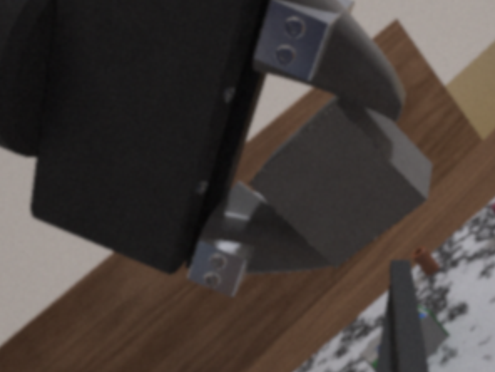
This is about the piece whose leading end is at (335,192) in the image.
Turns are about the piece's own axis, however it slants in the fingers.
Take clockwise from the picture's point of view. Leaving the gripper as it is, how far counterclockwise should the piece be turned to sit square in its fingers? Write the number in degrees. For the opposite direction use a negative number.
+25

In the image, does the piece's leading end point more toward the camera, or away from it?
Toward
